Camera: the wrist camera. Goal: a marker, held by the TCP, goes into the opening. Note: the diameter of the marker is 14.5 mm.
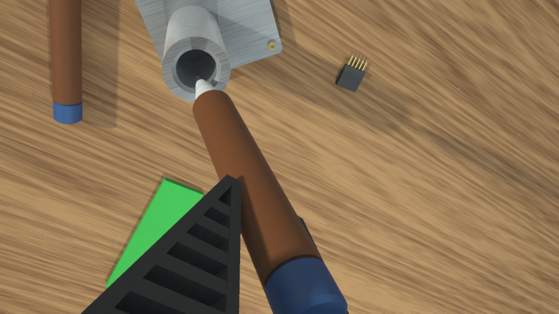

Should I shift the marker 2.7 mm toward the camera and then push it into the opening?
No. Swing the marker's rear end 9 degrees left and 7 degrees toward the camera, pivoting on its leading end. Then make that move, and guide it straight in.

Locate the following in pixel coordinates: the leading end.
(197, 77)

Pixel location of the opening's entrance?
(196, 70)

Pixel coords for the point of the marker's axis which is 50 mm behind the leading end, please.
(229, 143)

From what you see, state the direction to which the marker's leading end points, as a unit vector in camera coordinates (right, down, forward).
[-0.34, -0.55, 0.76]

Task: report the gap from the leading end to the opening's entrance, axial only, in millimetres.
0.3 mm

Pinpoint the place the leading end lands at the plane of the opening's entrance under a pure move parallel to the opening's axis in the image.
(197, 77)
